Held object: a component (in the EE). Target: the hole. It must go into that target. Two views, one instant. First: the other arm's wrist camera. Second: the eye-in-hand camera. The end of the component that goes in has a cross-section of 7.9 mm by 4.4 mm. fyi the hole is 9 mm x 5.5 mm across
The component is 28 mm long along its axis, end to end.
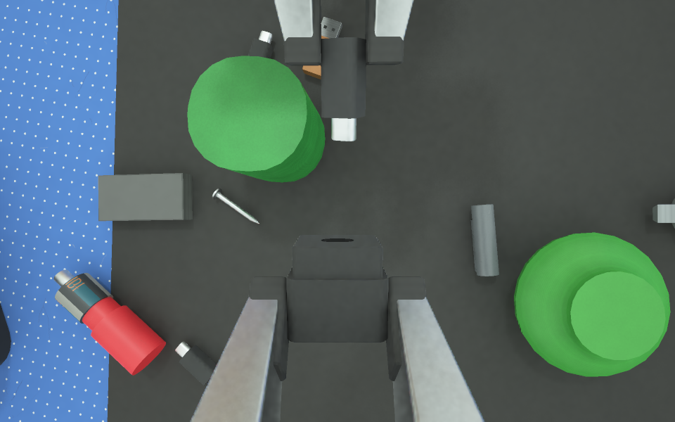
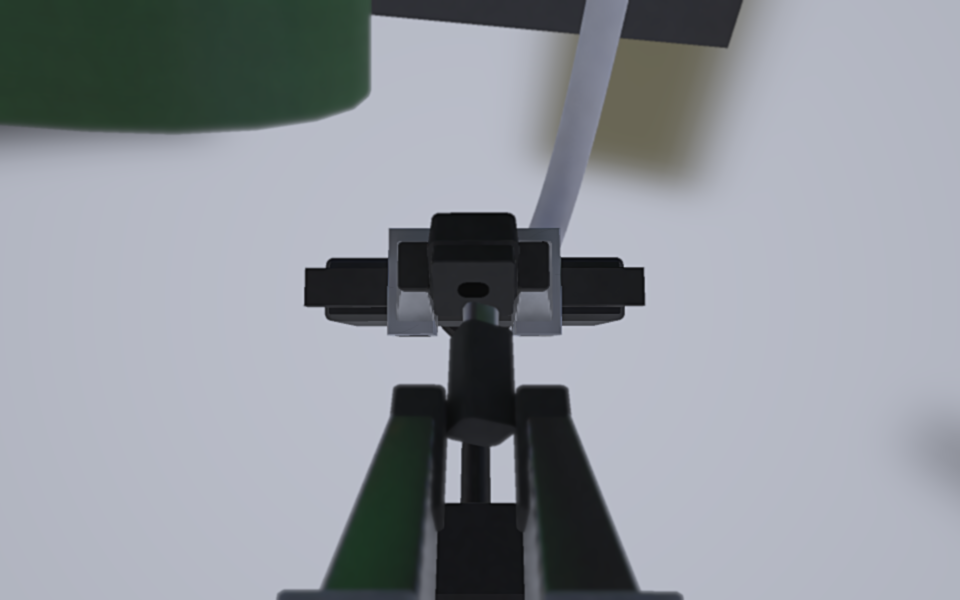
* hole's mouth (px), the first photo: (337, 240)
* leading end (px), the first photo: (343, 139)
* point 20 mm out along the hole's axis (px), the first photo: (337, 166)
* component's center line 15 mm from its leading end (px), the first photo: (343, 88)
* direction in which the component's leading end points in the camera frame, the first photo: [0.01, 0.94, 0.33]
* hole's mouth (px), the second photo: (473, 290)
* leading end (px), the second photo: (481, 309)
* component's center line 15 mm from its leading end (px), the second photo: (480, 370)
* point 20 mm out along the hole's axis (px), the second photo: (472, 339)
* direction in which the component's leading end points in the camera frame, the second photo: [0.00, -0.79, 0.61]
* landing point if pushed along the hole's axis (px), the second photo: (480, 239)
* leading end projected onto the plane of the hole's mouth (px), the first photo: (343, 231)
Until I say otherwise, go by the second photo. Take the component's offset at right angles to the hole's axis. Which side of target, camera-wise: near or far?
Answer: Near.
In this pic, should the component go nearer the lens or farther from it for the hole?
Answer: Farther
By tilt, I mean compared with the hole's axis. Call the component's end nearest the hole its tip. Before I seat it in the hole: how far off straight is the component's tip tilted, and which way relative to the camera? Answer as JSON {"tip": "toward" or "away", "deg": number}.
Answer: {"tip": "toward", "deg": 14}
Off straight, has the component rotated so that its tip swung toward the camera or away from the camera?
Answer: Toward the camera
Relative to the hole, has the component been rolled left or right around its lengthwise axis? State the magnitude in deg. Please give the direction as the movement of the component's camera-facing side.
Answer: 26° right
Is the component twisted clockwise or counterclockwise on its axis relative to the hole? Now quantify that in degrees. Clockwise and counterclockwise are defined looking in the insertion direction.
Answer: 26° clockwise
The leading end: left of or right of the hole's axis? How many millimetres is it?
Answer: 1.9 mm right
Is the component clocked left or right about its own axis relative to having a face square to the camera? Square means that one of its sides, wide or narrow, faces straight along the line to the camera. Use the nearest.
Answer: right
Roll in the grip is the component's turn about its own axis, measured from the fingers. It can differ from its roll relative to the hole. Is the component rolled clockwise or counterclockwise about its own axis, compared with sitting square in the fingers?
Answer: clockwise
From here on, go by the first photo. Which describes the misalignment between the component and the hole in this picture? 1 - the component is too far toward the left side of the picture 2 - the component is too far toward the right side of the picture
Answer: 2
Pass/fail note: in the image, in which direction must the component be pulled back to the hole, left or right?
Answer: Left
